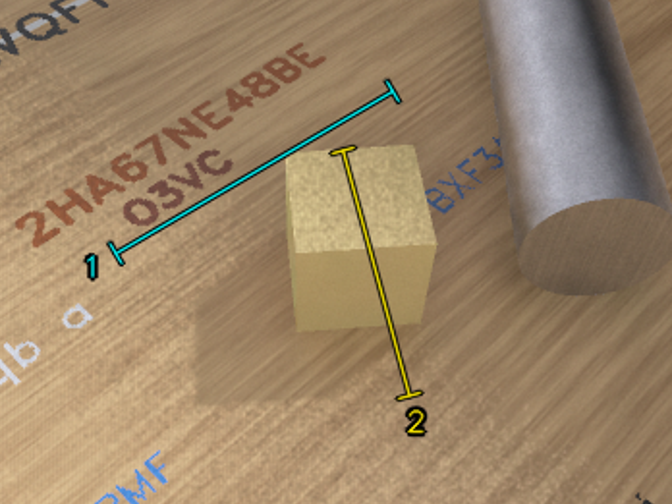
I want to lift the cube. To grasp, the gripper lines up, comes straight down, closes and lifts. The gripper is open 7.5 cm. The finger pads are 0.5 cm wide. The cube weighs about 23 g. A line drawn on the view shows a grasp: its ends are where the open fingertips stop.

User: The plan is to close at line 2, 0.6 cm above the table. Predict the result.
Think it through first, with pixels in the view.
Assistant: Open fingertips: (343, 150) and (409, 395)
Way in: clear.
The fingers overlap it by 2.3 cm from their tips.
Width at the pads: 2.9 cm
Once gripped, the pads press on it head-on.
Weight: about 23 g
Center of mass: (354, 239), 0.5 cm horizontally from the middle of where it's gripped
The pads can hold that.
Answer: It's held firmly, and lifts cleanly.
